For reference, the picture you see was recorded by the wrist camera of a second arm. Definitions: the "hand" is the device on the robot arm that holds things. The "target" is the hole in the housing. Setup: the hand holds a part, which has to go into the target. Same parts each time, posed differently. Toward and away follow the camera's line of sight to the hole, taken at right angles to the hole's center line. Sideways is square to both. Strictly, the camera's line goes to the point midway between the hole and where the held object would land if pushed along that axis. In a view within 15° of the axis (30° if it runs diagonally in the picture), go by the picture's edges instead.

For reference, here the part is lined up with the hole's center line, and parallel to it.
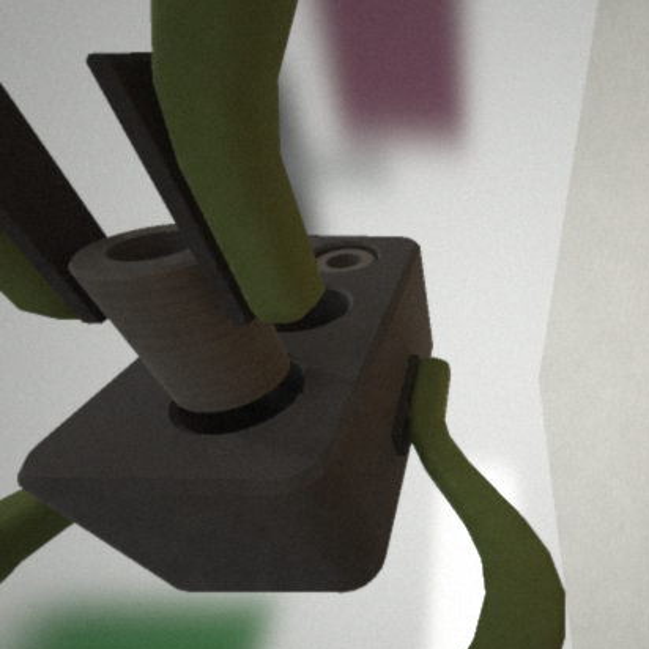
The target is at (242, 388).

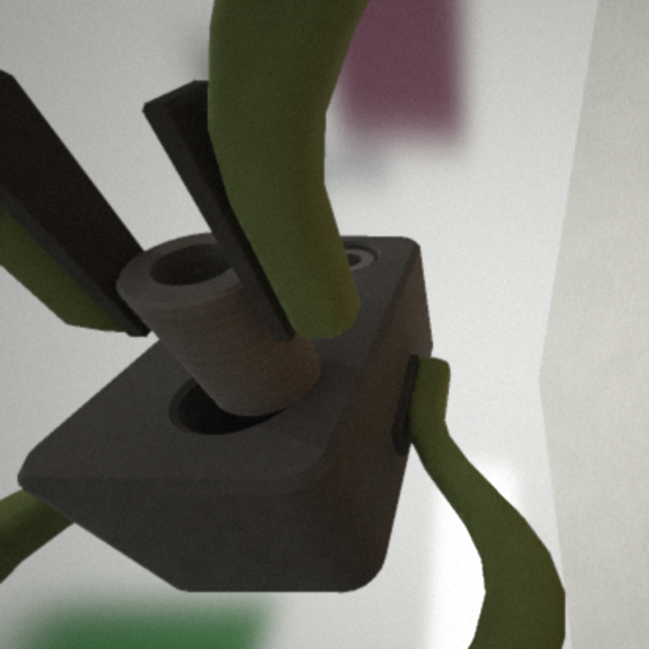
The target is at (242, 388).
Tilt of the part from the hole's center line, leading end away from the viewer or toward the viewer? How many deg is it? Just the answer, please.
7 degrees away

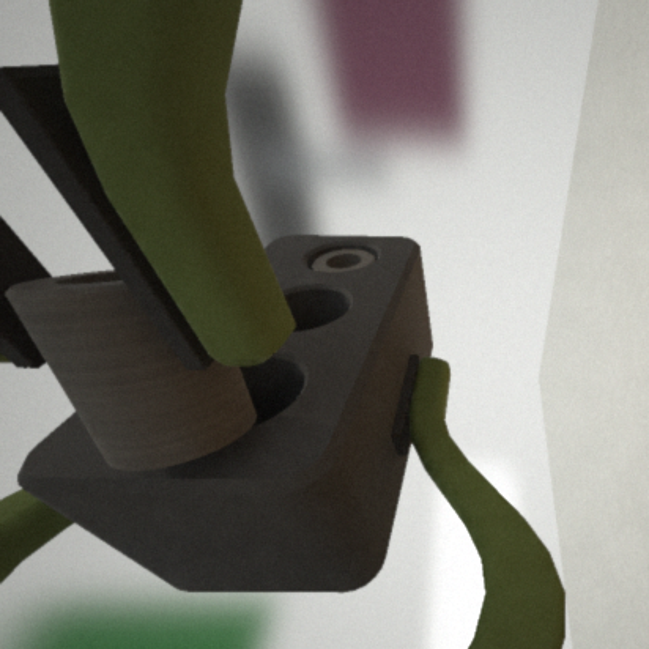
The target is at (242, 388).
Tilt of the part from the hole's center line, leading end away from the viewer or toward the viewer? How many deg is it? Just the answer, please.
13 degrees toward
